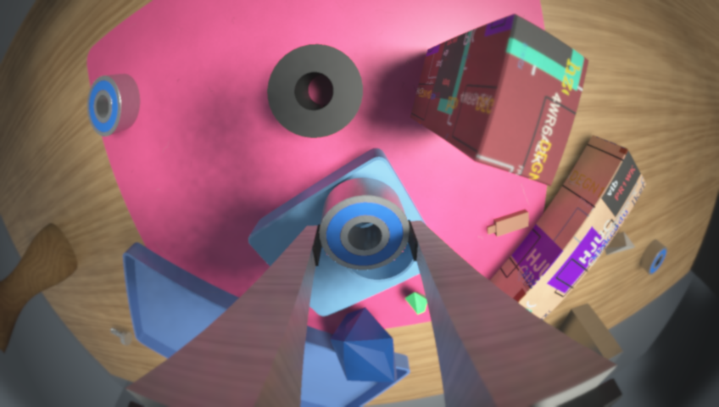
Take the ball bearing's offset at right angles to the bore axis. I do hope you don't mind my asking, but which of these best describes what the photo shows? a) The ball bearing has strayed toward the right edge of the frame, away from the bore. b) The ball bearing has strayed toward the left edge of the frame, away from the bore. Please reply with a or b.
b

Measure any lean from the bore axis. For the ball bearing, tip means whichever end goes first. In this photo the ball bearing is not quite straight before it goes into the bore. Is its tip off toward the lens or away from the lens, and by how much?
Toward the lens, 3°

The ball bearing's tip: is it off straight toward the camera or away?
Toward, by 3°.

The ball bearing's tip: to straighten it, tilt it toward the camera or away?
Away, by 3°.

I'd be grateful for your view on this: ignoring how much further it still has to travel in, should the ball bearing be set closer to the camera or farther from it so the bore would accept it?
farther

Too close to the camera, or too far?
Too close.
